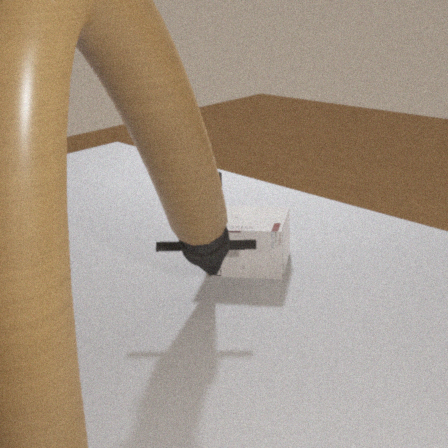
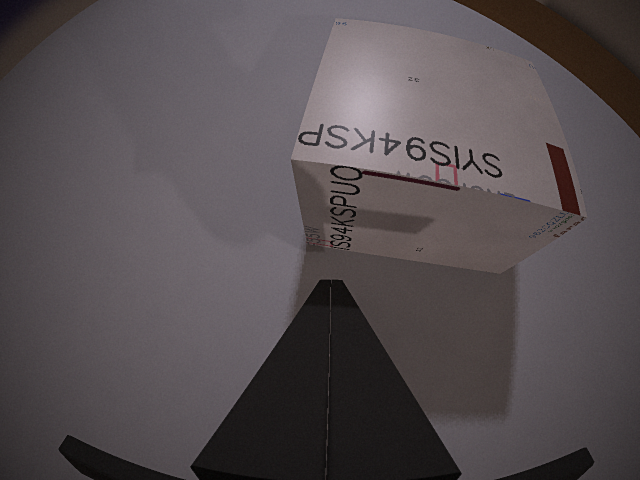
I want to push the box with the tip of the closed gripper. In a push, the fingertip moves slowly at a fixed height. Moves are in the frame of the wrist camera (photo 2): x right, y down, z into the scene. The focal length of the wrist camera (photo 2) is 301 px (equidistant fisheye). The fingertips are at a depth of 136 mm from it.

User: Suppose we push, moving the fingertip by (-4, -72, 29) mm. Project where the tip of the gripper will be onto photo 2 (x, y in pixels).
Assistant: (321, 148)

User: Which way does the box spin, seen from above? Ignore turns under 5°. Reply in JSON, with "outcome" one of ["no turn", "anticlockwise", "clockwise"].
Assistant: {"outcome": "clockwise"}
